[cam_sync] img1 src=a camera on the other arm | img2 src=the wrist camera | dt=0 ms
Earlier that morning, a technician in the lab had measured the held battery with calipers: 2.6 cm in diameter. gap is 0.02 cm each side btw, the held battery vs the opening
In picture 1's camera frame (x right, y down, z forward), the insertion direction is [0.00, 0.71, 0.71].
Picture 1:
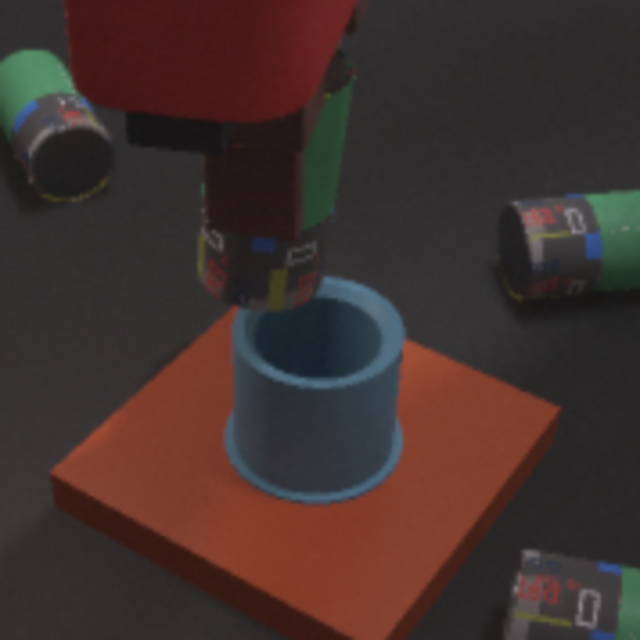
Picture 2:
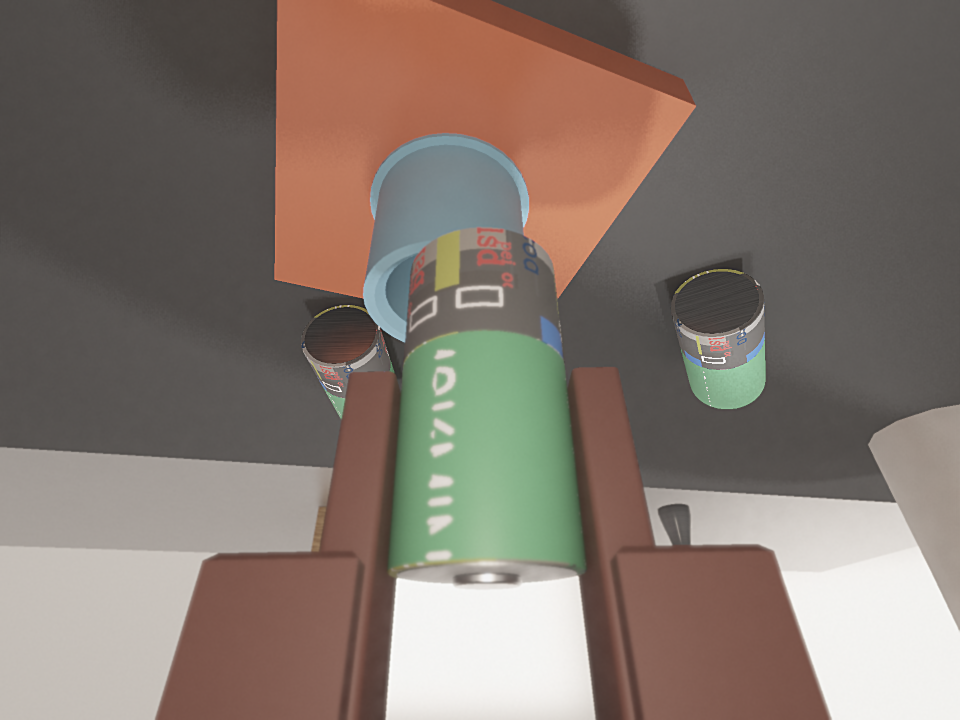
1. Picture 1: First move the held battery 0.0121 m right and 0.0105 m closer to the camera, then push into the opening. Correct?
Not yet. Swing the held battery's tail end 5° left, pivoting on its tip. Then make that move, and push it straight in.
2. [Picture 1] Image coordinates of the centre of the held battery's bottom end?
(260, 271)
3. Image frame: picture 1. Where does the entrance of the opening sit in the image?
(318, 329)
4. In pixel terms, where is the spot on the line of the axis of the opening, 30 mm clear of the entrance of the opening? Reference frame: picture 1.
(323, 208)
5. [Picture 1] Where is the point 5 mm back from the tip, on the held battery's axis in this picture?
(262, 252)
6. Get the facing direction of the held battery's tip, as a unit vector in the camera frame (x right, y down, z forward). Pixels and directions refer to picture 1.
[-0.08, 0.69, 0.72]
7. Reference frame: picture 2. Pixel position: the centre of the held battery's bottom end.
(482, 277)
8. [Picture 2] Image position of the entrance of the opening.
(447, 303)
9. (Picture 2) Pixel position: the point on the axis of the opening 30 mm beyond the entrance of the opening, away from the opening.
(442, 430)
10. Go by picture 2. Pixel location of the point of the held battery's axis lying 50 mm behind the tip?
(486, 576)
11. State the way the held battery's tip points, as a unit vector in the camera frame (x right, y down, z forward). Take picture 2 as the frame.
[-0.01, -0.87, 0.49]
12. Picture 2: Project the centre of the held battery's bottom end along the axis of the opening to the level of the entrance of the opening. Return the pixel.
(481, 253)
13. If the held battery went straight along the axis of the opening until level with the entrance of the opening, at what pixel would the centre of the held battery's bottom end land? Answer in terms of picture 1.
(260, 295)
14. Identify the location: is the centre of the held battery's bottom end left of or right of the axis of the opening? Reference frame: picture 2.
right
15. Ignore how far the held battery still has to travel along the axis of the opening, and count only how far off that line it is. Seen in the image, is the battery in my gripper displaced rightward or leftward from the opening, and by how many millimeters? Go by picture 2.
Rightward, 6.9 mm
